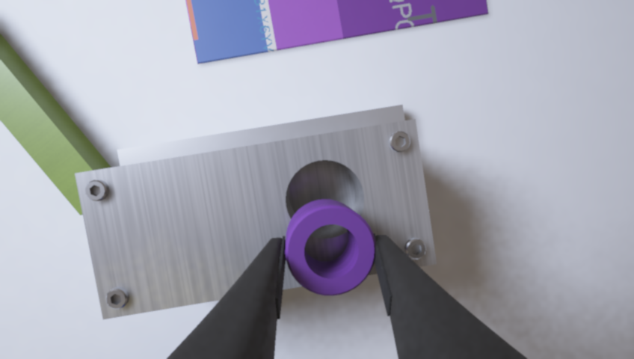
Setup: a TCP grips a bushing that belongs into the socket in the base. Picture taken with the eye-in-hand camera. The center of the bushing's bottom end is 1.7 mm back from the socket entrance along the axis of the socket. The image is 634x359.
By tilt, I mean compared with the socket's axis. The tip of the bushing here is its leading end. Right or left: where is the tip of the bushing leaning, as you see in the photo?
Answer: left
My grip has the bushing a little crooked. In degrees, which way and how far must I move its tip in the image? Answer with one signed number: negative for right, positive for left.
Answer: -3°
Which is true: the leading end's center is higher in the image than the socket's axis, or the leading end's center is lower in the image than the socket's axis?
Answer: lower
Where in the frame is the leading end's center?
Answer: (325, 238)
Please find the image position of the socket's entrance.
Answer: (325, 199)
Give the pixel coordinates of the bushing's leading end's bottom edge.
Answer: (325, 277)
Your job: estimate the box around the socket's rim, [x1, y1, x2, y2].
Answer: [285, 160, 364, 238]
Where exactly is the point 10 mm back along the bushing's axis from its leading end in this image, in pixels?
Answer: (329, 247)
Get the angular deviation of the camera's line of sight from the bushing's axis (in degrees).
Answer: 13
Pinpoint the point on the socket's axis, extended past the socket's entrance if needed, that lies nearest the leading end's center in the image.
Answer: (325, 200)
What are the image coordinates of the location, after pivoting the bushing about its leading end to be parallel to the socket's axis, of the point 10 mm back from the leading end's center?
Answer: (327, 246)
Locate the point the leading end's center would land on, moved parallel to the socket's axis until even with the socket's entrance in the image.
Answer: (324, 237)
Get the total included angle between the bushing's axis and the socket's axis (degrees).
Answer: 3
